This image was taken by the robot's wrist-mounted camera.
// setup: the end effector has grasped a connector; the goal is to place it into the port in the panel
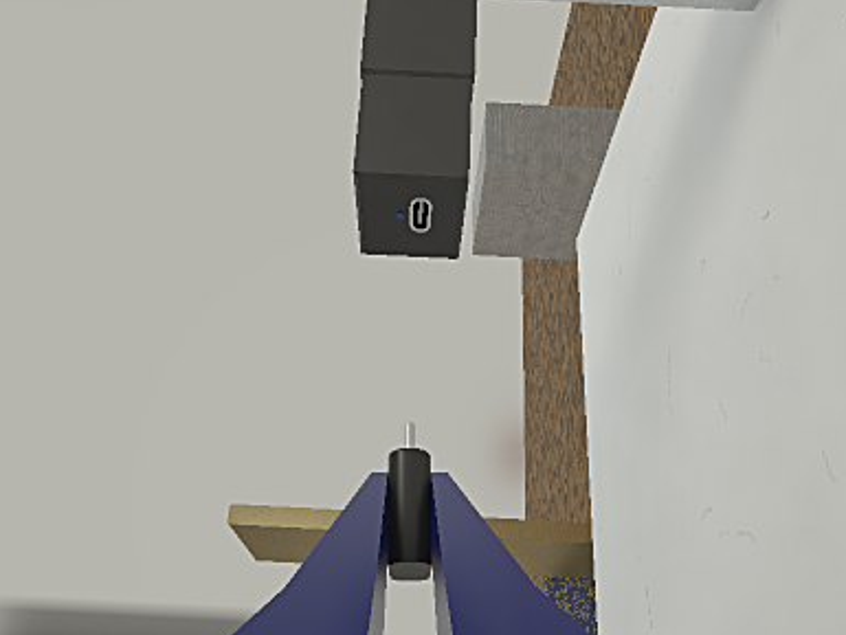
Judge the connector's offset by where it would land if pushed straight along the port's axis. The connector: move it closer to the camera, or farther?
Closer
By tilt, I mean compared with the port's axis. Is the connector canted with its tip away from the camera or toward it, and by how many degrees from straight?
Tip away from the camera, 5.3°
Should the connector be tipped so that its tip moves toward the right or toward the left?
Its tip should move toward the right.
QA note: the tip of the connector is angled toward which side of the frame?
Left
